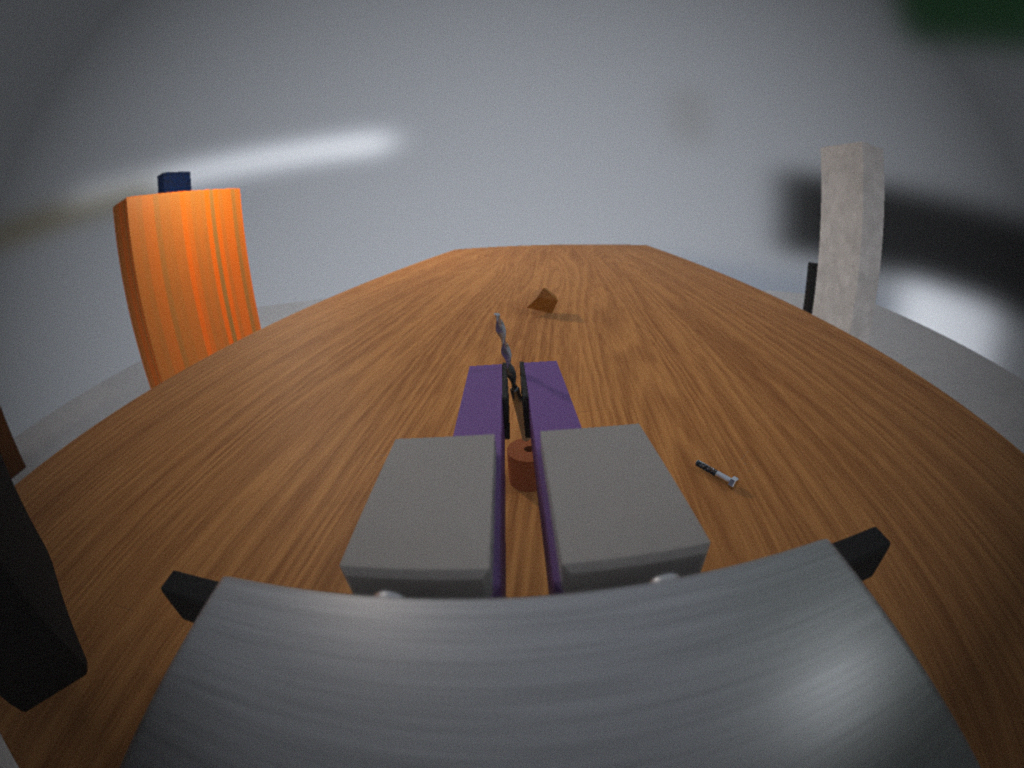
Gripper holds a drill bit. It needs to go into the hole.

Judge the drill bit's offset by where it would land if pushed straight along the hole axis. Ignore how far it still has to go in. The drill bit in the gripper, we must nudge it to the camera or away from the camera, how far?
Away from the camera, 5.6 mm.

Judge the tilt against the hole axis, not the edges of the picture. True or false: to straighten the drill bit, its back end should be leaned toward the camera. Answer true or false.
false

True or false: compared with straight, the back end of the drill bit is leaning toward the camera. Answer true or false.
true

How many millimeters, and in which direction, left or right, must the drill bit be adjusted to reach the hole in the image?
0.9 mm, right

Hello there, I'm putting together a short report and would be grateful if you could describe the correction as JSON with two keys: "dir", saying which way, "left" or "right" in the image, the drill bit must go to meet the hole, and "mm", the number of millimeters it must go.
{"dir": "right", "mm": 0.9}

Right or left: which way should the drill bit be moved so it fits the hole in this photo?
right

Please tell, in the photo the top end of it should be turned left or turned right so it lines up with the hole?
right

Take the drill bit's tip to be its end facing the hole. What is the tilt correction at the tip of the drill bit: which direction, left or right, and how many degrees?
Left, 9°
